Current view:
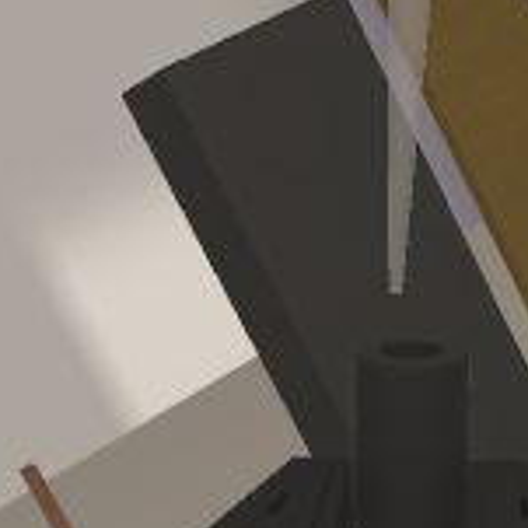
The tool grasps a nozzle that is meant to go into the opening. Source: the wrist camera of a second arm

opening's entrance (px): [411, 349]
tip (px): [395, 293]
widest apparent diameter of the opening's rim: 65 px
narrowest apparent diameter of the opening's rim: 17 px
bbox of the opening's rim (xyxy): [379, 341, 444, 358]
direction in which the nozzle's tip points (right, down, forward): [-0.06, 0.99, 0.16]
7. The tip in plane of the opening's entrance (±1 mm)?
no
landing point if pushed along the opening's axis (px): [395, 358]
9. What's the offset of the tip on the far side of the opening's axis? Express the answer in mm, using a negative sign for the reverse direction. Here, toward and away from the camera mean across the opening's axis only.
-3.4
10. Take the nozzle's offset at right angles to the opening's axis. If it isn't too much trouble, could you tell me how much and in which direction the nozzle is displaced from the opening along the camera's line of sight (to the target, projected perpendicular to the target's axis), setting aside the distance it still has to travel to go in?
3.4 mm toward the camera
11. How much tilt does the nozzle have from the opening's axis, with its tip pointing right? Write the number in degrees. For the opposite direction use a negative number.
-2
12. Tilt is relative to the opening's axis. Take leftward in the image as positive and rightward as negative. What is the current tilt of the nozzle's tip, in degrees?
2°
